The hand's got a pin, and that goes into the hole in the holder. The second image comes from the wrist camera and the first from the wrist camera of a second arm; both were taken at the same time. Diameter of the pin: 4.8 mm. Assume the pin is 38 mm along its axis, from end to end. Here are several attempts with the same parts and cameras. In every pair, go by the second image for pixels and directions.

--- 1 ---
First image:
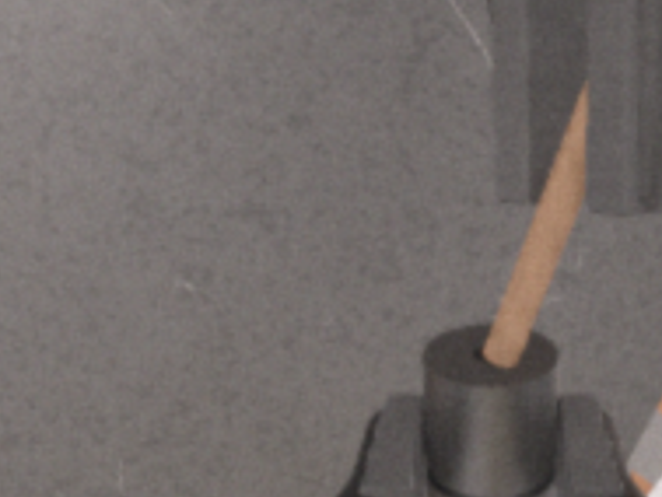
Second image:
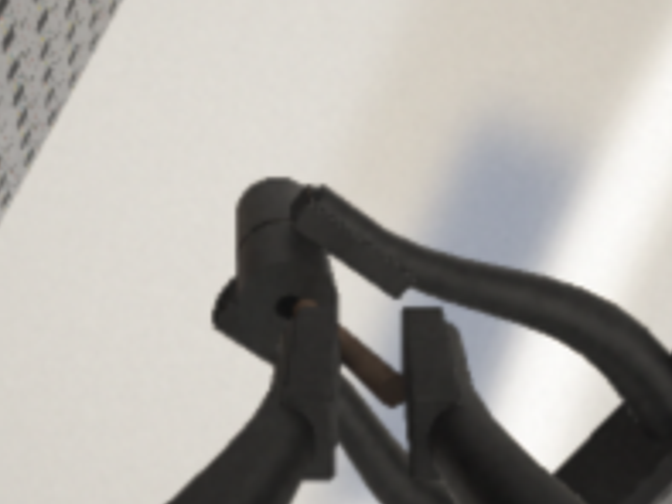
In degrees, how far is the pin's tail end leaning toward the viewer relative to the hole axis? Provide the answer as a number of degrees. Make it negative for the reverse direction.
10.6

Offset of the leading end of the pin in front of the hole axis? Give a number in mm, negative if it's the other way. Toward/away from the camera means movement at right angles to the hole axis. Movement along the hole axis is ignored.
-1

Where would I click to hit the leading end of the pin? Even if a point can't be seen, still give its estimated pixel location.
[305, 311]

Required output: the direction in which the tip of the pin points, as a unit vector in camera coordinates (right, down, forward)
[-0.38, -0.15, 0.91]

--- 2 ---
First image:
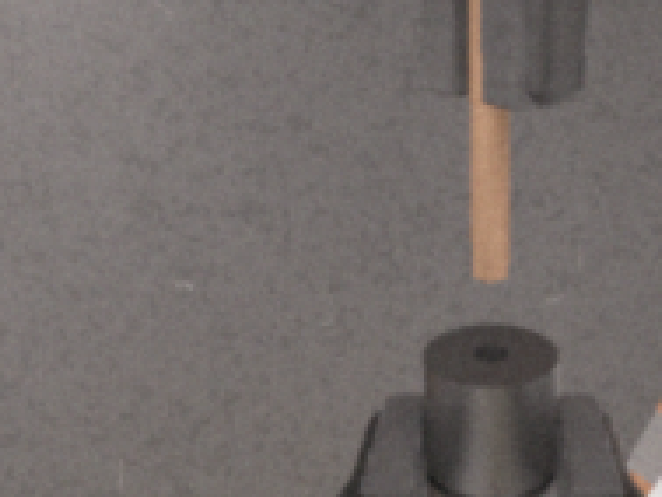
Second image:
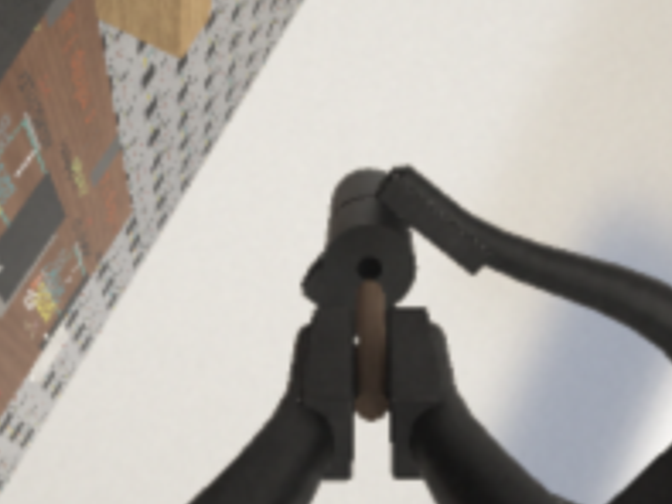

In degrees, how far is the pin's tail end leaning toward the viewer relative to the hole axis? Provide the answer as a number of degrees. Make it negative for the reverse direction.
0.0

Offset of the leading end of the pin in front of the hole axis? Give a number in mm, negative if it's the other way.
0

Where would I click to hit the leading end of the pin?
[369, 293]

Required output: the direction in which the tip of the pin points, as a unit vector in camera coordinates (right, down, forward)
[0.01, -0.28, 0.96]

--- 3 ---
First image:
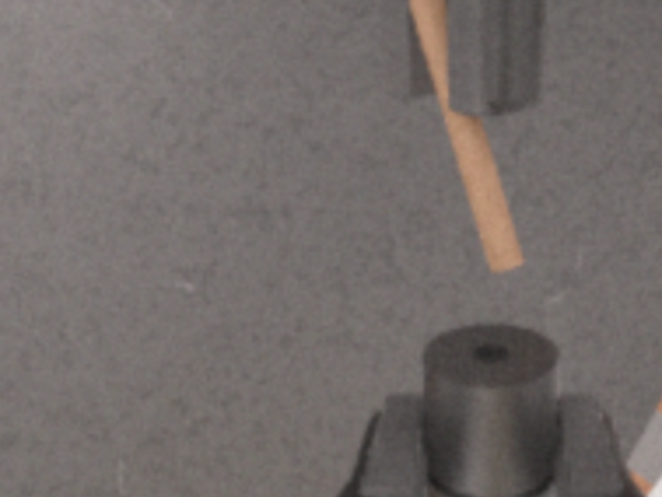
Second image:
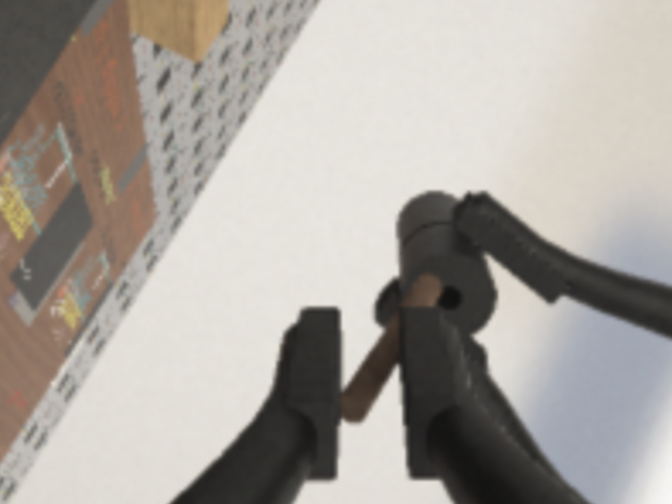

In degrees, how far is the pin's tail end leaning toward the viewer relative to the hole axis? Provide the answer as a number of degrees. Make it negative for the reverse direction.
-1.4

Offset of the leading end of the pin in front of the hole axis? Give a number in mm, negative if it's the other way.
7

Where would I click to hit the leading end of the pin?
[429, 286]

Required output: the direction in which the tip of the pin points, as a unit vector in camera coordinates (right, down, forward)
[0.36, -0.34, 0.87]

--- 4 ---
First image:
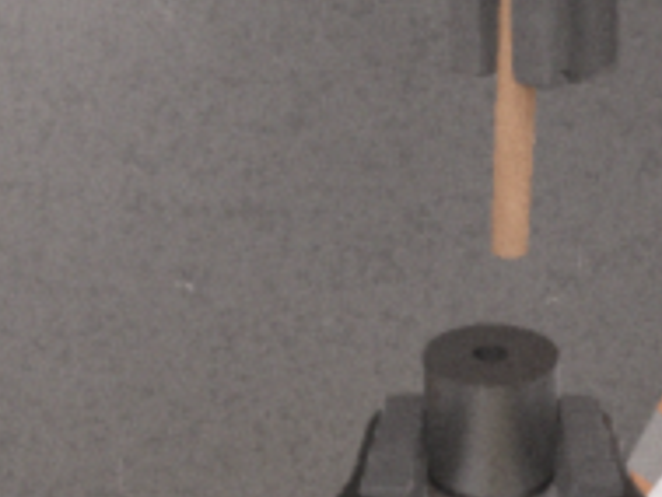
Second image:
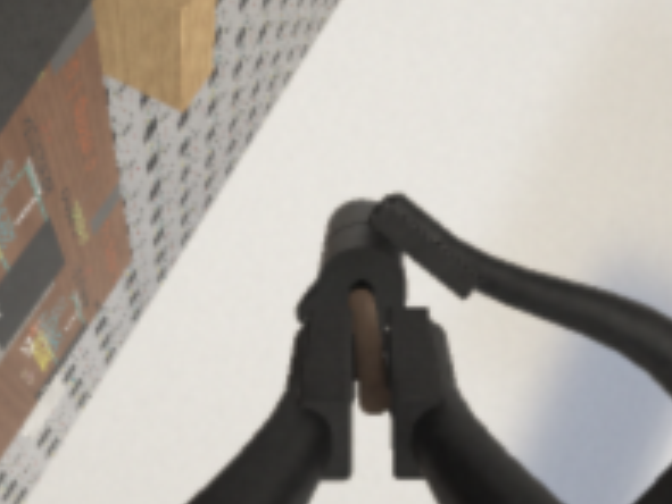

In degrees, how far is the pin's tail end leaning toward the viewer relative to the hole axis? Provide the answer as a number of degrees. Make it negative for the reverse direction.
0.1

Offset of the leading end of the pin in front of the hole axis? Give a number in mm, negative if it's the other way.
3

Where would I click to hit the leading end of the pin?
[360, 301]

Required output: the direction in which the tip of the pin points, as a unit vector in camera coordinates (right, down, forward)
[-0.04, -0.21, 0.98]

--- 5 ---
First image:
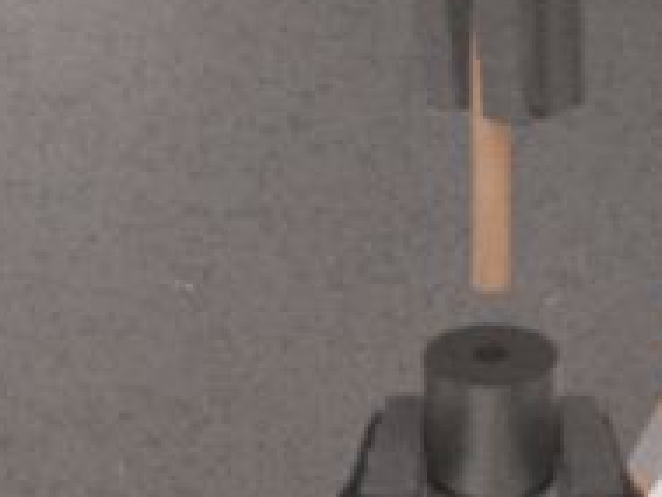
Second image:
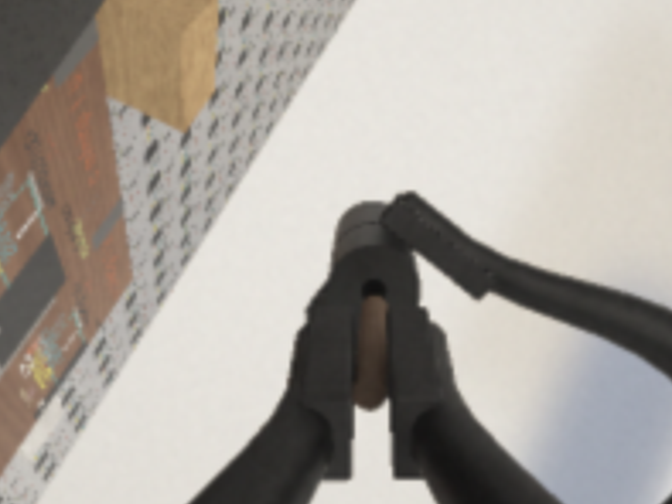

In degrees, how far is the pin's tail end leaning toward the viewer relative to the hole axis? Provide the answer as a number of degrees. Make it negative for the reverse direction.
1.6

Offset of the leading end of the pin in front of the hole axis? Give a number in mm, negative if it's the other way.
0

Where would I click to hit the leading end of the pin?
[374, 308]

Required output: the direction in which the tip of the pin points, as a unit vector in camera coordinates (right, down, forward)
[0.04, -0.16, 0.99]

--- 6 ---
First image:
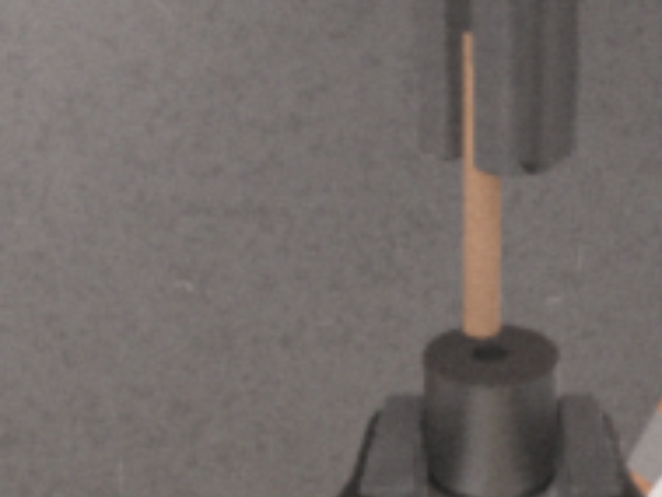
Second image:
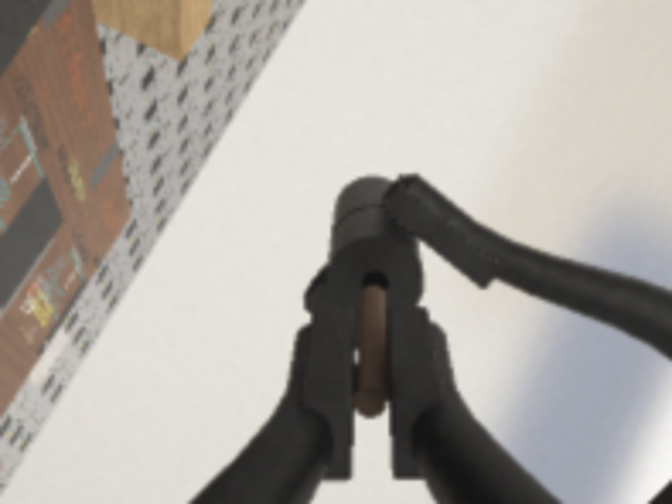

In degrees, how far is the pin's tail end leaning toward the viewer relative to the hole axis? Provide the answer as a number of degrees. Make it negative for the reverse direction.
2.2

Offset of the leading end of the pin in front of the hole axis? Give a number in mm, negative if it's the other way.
-1

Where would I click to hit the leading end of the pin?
[372, 298]

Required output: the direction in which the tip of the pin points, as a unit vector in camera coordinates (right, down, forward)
[0.03, -0.24, 0.97]
